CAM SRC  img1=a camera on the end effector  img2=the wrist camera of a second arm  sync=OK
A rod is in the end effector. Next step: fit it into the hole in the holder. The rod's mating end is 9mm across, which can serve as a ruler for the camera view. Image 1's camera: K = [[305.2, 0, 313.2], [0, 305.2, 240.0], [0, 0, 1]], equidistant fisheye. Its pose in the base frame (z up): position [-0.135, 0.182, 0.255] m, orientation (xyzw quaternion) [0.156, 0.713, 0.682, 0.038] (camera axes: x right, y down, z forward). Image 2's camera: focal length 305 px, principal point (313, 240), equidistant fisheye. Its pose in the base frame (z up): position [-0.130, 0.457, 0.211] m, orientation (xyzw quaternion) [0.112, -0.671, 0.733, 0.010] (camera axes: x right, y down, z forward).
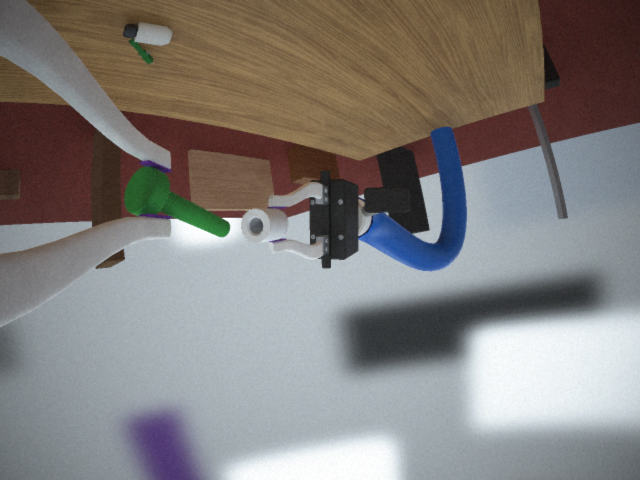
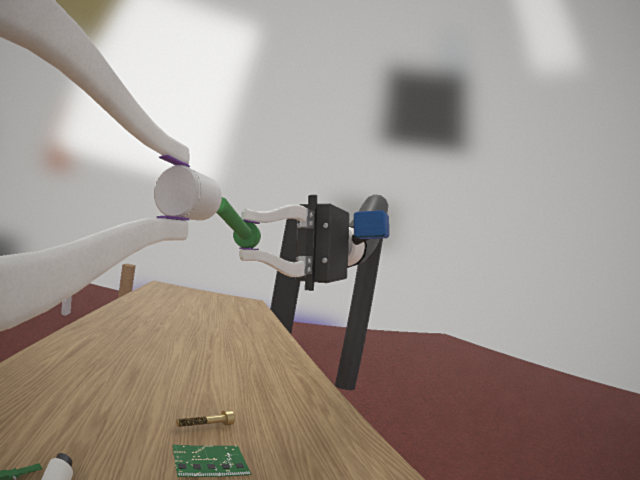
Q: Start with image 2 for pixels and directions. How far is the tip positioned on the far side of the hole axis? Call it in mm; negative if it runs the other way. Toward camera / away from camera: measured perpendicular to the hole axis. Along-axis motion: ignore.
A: 1.8
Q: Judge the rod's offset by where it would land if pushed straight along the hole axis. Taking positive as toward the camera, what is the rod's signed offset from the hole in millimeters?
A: -1.8 mm
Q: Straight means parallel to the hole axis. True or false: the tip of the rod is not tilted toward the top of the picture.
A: False
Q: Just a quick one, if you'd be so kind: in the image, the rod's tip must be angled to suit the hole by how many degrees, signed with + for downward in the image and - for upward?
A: +17.4°
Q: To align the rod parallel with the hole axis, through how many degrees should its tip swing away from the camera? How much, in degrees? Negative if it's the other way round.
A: -6.7
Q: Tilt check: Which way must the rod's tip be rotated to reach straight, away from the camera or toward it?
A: The tip must be rotated 6.7° toward the camera.
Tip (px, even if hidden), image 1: (224, 229)
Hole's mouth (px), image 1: (255, 225)
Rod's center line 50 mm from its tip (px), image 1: (151, 194)
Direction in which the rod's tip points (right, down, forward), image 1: [0.31, 0.23, 0.92]
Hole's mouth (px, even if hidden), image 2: (201, 198)
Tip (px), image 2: (219, 203)
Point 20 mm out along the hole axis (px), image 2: (217, 202)
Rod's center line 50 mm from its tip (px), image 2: (245, 234)
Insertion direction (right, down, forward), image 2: [-0.07, 0.01, -1.00]
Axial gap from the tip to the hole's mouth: 27.4 mm
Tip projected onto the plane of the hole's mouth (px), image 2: (197, 197)
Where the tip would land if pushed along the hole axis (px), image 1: (252, 226)
